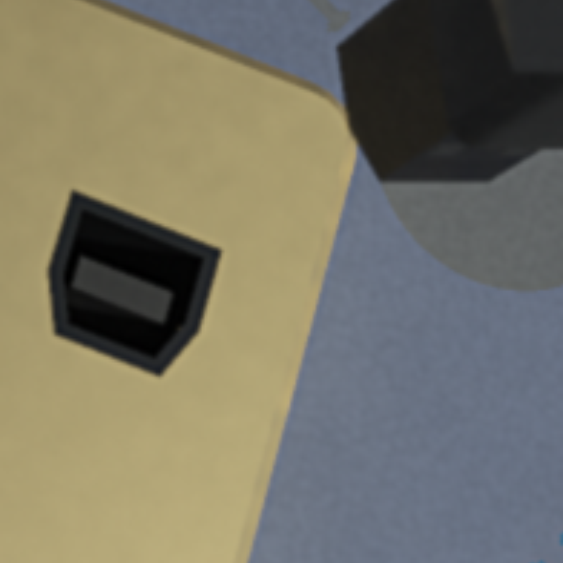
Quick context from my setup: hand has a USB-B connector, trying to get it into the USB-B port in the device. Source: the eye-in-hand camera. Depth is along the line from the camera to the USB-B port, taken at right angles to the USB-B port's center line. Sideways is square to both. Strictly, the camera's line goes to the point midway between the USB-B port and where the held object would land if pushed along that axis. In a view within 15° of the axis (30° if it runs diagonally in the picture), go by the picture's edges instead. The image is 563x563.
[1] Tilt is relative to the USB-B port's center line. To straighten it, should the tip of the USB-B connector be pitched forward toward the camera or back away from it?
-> The tip should be pitched forward toward the camera.

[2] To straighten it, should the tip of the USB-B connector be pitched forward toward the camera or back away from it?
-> The tip should be pitched forward toward the camera.

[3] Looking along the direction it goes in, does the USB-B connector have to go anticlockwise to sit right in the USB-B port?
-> No

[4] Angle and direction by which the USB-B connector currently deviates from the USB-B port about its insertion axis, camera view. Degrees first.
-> 22° counterclockwise

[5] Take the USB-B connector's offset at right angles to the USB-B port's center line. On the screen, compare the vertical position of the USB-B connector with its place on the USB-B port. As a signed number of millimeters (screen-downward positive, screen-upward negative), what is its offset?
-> -0.7 mm

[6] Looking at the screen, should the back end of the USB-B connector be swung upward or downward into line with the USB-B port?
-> downward

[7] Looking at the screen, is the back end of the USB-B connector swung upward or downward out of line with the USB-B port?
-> upward
